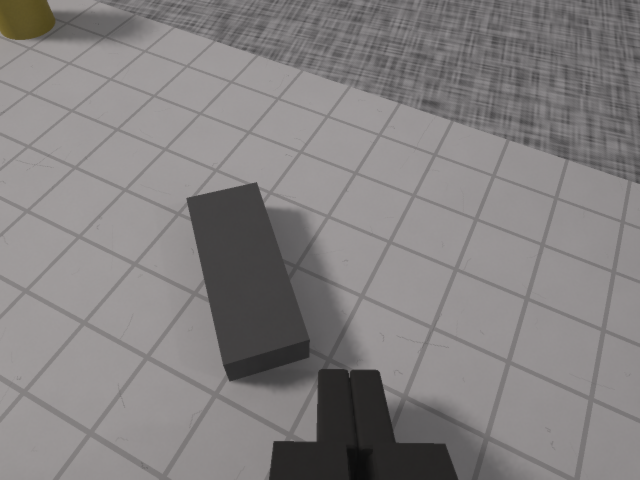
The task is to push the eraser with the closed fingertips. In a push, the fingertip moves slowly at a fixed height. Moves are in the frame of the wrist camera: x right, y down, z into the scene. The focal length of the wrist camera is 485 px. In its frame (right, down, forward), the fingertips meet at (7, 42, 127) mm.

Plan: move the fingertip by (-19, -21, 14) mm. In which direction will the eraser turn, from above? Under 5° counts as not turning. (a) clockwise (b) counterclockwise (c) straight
c
